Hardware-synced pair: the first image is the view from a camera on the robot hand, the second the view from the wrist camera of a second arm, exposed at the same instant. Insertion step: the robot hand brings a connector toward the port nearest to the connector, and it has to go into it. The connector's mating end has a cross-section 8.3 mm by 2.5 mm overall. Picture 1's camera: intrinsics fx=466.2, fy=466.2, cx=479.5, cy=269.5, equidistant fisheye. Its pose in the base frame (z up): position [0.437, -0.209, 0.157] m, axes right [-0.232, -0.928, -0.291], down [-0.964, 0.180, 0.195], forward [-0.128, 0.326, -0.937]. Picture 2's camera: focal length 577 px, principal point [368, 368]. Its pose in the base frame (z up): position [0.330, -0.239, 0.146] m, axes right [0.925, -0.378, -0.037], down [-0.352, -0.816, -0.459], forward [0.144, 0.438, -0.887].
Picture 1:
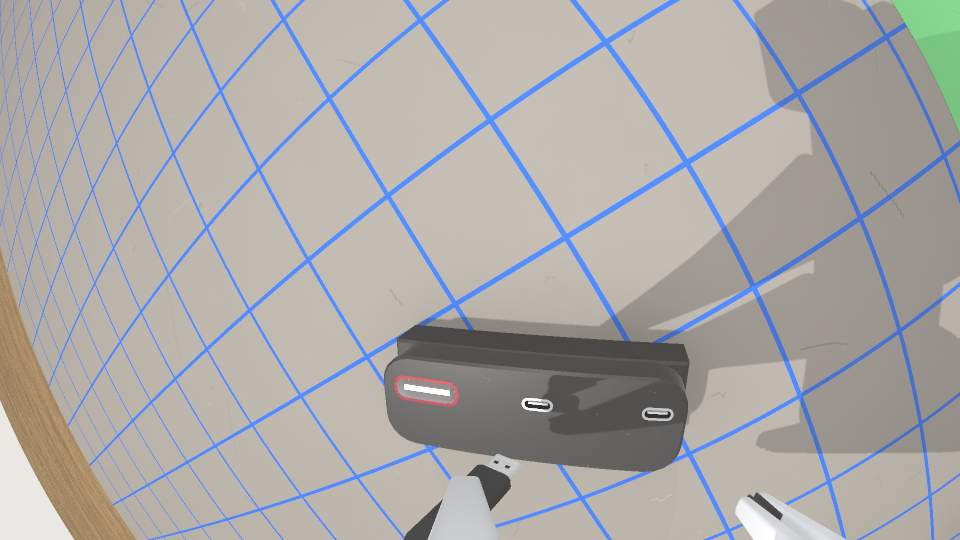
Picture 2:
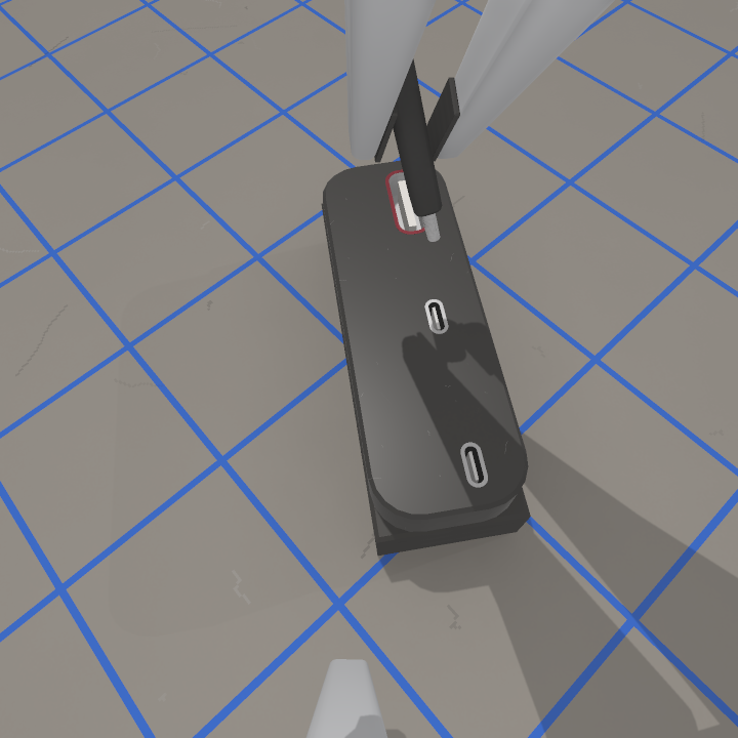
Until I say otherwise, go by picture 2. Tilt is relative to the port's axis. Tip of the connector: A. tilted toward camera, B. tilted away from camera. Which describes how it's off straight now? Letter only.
A
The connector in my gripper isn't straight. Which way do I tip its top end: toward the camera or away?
Toward the camera.
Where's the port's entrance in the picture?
[436, 316]
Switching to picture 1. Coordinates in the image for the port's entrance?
[537, 404]
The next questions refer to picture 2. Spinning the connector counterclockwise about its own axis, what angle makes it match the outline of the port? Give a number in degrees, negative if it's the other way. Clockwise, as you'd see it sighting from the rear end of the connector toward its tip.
1
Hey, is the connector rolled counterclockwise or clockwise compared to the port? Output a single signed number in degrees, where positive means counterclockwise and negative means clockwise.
-1
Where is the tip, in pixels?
[431, 231]
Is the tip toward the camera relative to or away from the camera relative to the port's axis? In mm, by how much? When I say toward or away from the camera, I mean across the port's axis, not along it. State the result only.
away, 1.5 mm
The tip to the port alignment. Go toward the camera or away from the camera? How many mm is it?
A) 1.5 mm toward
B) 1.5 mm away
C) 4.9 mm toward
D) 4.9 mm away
A
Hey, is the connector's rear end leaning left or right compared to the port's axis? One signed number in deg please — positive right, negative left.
-15
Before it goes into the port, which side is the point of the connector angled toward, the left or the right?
It's angled toward the right.
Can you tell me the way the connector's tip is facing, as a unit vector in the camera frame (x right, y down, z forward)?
[0.26, 0.69, 0.68]
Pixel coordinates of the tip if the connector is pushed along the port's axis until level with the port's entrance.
[424, 310]
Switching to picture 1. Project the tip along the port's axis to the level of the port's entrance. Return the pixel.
[530, 410]
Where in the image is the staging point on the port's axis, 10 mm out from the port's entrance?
[531, 419]
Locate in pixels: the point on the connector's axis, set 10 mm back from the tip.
[487, 482]
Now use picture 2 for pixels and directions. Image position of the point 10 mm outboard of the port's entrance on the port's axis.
[439, 293]
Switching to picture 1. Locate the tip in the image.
[508, 460]
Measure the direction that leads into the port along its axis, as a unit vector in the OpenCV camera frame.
[0.29, -0.19, 0.94]
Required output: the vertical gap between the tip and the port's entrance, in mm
29.9 mm
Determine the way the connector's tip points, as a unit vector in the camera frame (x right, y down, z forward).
[0.58, -0.34, 0.74]
